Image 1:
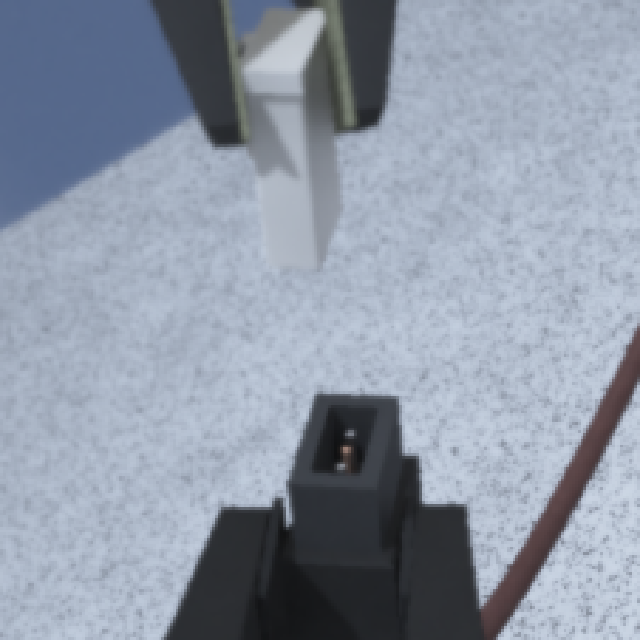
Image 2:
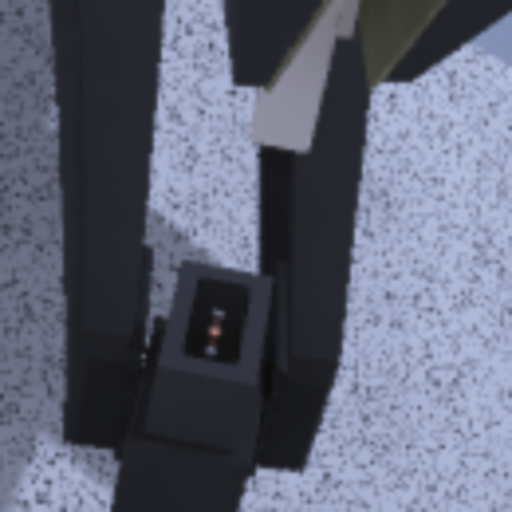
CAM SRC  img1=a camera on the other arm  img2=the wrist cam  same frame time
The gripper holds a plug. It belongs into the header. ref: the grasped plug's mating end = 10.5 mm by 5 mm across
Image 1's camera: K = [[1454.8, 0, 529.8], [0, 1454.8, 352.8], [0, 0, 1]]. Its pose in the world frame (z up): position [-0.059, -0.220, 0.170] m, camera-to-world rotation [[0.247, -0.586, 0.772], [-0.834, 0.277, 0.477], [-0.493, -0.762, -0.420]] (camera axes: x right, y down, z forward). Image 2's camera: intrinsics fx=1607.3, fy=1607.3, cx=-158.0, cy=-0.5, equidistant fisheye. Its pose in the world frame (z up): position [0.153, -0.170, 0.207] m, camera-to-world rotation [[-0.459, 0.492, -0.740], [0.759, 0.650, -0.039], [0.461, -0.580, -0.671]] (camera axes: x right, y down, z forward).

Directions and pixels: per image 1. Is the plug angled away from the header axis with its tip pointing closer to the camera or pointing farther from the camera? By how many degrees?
0°
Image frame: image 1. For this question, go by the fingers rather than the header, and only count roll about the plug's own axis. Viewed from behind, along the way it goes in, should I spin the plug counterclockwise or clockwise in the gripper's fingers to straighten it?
counterclockwise
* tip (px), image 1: (306, 239)
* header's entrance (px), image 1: (344, 438)
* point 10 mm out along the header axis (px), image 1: (337, 361)
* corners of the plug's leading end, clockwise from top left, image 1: (291, 208), (343, 210), (321, 272), (266, 269)
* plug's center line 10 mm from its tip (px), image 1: (295, 143)
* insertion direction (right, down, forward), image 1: [0.00, 0.80, 0.60]
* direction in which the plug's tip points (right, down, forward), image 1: [0.00, 0.80, 0.61]
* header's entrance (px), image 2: (217, 320)
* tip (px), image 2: (283, 111)
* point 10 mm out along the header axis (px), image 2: (236, 239)
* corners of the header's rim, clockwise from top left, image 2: (198, 275), (252, 286), (238, 366), (181, 355)
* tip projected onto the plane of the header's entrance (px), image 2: (235, 320)
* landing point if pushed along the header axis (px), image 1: (328, 440)
